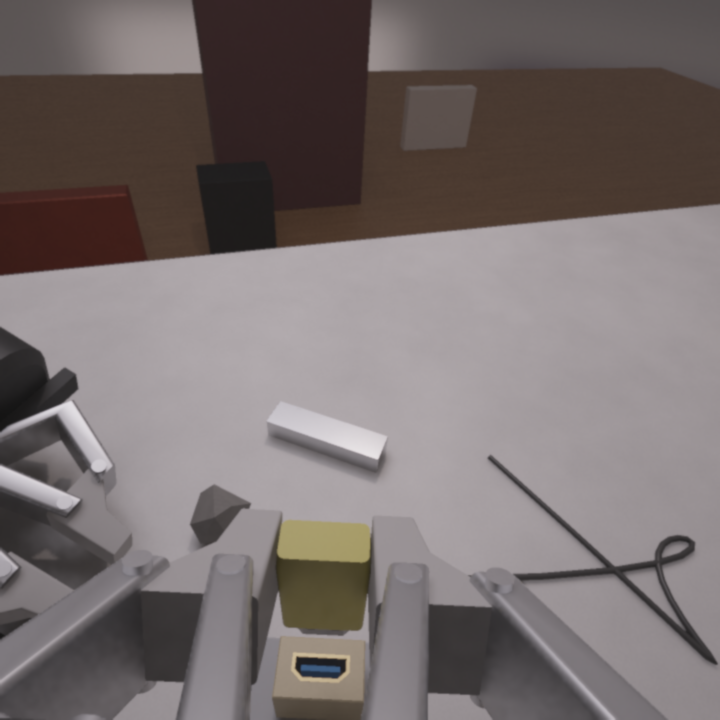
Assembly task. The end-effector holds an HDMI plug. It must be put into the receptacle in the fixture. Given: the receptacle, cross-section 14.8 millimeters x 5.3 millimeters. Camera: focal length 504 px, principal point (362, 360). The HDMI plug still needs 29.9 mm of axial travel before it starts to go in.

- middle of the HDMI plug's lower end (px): (323, 625)
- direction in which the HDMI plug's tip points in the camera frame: [-0.06, 0.74, 0.67]
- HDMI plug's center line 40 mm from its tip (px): (324, 546)
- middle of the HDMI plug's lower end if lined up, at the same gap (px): (320, 628)
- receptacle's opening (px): (320, 667)

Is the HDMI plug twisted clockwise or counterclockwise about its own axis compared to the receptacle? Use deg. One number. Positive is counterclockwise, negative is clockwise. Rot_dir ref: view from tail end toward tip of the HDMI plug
0.3
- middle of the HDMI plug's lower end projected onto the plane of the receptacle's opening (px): (323, 665)

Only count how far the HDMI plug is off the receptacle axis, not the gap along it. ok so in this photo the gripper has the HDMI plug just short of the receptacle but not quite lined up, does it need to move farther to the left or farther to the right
farther to the left

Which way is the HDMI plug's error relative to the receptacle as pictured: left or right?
Right

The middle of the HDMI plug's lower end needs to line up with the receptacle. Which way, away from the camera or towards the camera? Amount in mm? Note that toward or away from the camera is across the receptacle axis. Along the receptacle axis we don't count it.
towards, 1 mm
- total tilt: 0.0°
